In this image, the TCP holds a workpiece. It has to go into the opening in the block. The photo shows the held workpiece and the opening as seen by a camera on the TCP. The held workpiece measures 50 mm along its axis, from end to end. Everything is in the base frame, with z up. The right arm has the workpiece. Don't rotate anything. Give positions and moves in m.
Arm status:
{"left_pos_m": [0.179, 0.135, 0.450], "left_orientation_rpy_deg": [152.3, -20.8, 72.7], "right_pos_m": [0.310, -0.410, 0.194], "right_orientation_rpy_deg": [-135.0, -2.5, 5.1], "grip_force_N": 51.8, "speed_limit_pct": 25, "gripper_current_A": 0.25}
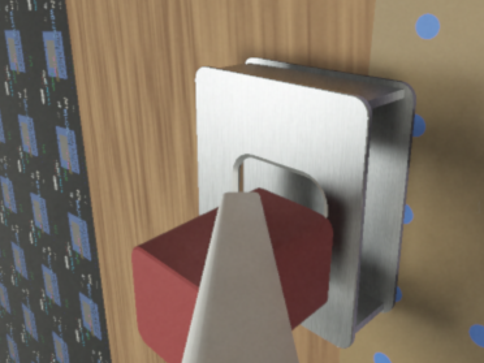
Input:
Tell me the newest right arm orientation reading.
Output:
[-135.0, -2.5, 5.1]
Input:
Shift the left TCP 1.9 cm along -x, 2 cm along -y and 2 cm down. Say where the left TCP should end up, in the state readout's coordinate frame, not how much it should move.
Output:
[0.160, 0.115, 0.430]
